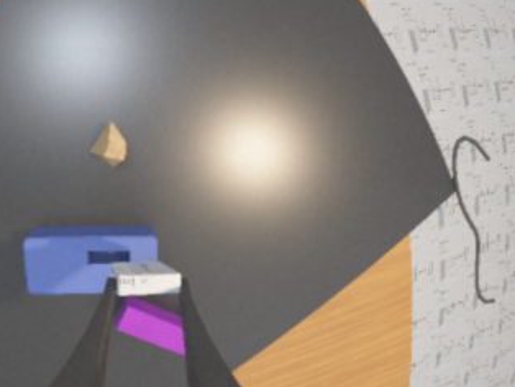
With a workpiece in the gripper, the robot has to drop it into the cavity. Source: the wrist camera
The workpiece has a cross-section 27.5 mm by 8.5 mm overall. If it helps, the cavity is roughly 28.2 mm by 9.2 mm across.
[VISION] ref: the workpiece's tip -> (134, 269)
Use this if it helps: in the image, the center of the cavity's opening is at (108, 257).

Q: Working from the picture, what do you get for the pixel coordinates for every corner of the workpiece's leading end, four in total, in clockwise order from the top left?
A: (111, 263), (157, 262), (158, 275), (111, 276)
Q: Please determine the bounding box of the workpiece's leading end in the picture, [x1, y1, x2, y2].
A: [111, 262, 158, 276]
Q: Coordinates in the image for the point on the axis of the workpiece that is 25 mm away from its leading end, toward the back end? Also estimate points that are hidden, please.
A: (141, 275)
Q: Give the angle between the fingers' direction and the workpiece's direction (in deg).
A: 20
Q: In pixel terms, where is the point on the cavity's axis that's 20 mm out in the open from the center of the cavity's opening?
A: (107, 267)
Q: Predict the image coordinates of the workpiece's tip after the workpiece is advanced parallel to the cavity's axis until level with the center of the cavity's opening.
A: (133, 250)
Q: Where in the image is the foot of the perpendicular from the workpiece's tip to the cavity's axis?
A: (106, 276)
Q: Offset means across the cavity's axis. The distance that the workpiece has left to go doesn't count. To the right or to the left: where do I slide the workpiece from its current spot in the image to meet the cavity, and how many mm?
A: To the left, 15.8 mm
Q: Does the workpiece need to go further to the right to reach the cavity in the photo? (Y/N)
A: N
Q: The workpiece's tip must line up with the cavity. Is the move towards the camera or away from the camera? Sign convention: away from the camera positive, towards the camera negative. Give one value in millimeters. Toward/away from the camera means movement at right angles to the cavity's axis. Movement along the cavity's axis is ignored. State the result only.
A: 4.6
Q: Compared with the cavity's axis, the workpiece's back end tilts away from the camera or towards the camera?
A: towards
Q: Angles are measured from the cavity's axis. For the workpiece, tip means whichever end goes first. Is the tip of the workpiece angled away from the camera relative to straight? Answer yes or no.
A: yes
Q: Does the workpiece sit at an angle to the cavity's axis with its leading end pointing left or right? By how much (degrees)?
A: 5° left
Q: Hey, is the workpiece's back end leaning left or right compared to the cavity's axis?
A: right
